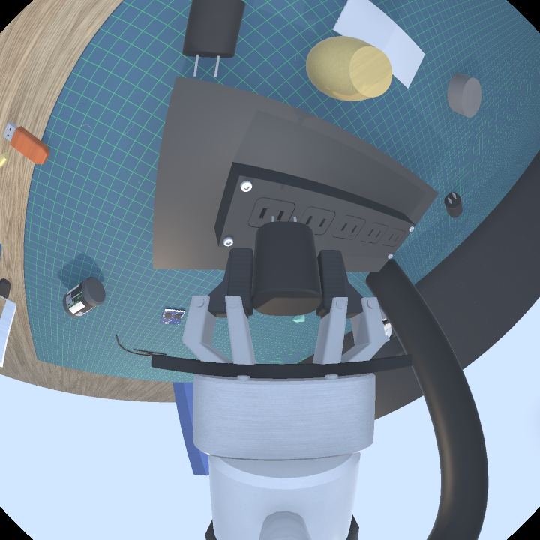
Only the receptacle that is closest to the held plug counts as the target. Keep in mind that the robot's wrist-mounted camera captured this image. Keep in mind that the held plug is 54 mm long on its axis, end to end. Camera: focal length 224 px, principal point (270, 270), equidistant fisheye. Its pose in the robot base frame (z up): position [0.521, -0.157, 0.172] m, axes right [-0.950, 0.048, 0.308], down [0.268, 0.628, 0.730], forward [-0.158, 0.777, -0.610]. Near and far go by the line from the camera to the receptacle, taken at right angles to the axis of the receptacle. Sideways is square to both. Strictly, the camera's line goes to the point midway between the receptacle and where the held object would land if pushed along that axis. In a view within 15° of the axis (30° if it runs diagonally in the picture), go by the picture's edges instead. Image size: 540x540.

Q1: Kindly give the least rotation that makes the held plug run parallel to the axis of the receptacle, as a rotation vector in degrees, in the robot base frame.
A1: [5, -19, 0]

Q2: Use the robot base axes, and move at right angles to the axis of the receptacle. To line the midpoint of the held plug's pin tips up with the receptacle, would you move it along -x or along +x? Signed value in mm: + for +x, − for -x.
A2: +3.1

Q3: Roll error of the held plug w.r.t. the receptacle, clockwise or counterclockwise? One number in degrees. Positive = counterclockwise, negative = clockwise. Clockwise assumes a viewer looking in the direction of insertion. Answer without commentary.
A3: +22

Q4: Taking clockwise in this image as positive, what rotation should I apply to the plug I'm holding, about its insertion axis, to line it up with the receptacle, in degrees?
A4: +22°

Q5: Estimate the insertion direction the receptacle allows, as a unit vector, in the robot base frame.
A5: [0.00, 0.00, -1.00]

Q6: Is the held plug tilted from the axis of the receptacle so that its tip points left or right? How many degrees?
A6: right, 20°

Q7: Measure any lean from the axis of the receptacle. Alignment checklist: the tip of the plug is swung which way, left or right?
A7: right

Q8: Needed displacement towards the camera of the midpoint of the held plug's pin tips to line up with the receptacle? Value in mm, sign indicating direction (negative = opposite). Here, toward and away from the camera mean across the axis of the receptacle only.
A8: -3.0

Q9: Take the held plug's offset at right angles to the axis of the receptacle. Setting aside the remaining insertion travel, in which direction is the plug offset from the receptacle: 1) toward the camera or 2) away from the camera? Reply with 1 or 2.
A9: 1
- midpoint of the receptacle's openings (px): (272, 214)
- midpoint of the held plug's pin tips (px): (283, 220)
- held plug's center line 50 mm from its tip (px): (286, 296)
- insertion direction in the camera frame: [-0.31, -0.73, 0.61]
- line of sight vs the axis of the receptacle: 40°
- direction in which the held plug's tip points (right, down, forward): [0.01, -0.83, 0.55]
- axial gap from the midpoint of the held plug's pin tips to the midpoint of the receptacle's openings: 13.2 mm
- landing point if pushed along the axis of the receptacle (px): (276, 208)
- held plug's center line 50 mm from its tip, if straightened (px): (321, 285)
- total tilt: 20°
